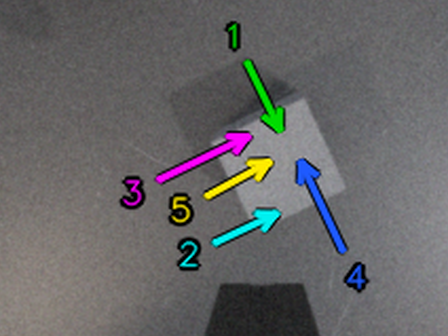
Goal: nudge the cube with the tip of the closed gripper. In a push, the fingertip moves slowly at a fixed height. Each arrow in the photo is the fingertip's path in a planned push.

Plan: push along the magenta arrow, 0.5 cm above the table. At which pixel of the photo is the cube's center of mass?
[278, 156]

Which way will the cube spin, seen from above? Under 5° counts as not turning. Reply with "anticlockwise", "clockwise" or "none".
clockwise
